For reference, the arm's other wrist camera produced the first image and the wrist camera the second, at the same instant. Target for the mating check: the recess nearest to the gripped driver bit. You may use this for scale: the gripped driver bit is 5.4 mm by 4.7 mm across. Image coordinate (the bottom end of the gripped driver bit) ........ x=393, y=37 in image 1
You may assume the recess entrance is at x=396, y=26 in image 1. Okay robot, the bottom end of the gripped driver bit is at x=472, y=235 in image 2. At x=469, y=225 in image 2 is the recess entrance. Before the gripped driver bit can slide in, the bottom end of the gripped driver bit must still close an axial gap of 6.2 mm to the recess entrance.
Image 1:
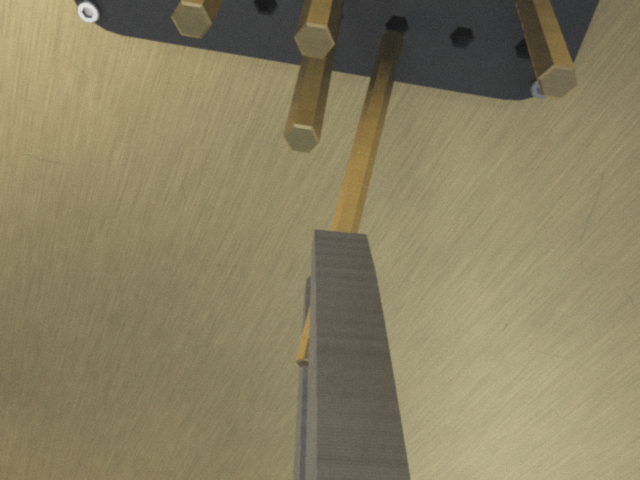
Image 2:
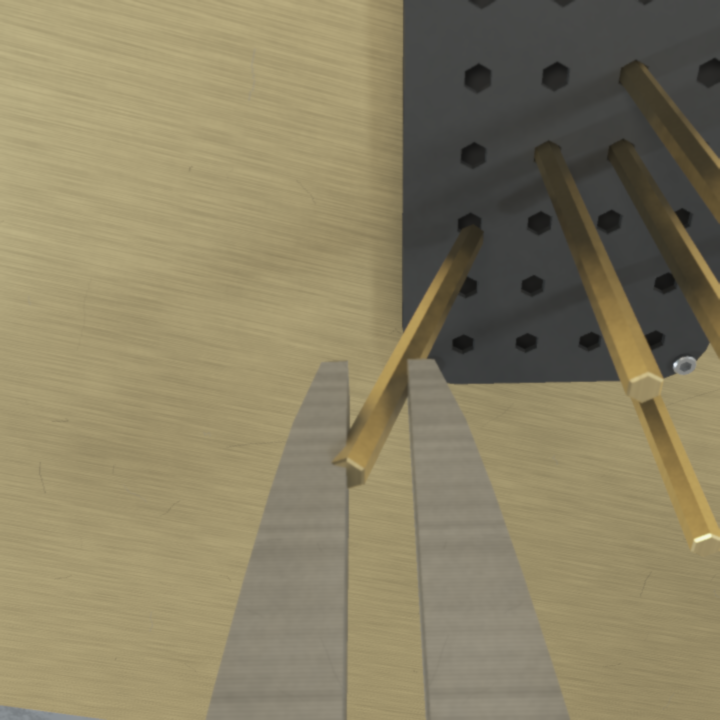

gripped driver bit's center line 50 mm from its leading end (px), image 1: x=350, y=206
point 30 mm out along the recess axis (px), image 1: x=395, y=87
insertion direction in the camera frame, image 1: [0.09, -0.66, 0.74]
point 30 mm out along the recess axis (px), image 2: x=485, y=299
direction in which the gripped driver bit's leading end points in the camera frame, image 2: [0.30, -0.50, 0.81]
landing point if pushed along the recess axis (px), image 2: x=470, y=221
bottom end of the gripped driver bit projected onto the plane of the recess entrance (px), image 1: x=393, y=26
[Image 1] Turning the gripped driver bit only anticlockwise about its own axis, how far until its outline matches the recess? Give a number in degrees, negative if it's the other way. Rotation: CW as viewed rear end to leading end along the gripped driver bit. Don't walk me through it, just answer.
0
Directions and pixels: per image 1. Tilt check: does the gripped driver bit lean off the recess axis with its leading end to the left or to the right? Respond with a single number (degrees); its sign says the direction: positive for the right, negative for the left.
8
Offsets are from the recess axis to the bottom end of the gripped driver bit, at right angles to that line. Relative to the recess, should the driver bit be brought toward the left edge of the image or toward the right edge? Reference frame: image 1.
It should be brought toward the right edge.
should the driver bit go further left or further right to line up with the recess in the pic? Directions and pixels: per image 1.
further right
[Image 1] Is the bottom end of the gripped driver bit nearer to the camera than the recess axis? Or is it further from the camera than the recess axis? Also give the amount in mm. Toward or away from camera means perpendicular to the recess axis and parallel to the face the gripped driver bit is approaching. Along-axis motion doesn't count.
0 mm
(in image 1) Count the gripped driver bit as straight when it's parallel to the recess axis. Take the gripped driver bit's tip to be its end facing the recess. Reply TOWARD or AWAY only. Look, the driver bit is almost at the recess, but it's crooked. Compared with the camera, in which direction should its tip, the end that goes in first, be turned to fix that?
AWAY
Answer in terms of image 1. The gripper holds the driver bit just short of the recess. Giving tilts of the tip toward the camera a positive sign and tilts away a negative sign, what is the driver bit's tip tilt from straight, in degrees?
+16°
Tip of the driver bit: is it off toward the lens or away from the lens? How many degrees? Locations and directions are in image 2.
Away from the lens, 10°
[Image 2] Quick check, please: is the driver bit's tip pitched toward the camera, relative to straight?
No
